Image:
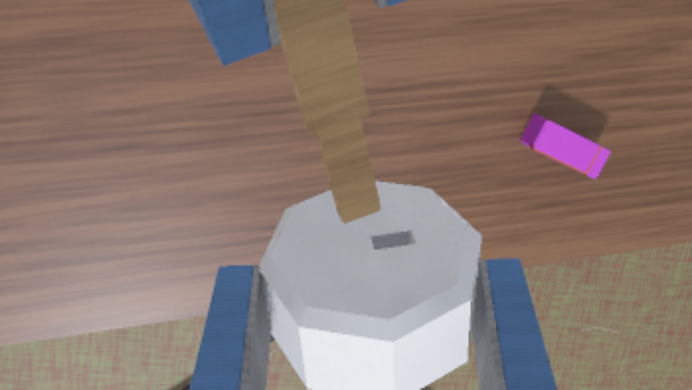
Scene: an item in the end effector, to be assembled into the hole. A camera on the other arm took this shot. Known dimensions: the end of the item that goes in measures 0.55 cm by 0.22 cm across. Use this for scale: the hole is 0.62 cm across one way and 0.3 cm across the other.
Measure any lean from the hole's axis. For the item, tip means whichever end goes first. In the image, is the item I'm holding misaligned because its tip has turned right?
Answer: Yes
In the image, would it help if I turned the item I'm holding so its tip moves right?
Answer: No
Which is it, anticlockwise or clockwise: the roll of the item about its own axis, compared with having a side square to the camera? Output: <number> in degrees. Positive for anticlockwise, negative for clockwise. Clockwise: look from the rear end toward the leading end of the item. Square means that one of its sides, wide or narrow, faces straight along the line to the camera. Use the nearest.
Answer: +9
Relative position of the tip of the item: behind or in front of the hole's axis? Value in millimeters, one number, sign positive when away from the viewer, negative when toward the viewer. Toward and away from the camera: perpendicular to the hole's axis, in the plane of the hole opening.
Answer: -9
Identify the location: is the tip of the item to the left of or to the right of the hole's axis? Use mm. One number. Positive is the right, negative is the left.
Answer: -4
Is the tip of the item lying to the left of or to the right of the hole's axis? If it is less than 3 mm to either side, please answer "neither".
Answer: left
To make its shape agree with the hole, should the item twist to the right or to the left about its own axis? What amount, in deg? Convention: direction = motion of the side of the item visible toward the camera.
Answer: left, 10 deg
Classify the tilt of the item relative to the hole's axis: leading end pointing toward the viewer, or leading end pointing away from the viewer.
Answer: toward
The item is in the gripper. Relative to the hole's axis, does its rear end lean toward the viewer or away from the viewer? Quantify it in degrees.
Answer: away, 4 deg
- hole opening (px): [392, 239]
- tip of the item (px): [360, 213]
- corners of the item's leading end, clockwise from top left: [340, 215], [374, 203], [379, 211], [344, 223]
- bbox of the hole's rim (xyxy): [370, 229, 413, 248]
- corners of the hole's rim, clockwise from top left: [370, 235], [409, 229], [413, 242], [373, 248]
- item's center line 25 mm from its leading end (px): [318, 45]
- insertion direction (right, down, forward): [0.02, 0.81, 0.59]
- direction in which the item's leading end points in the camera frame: [0.18, 0.83, 0.53]
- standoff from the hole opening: 14 mm
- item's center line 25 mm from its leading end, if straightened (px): [350, 48]
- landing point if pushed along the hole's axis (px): [364, 286]
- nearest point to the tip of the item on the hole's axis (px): [390, 167]
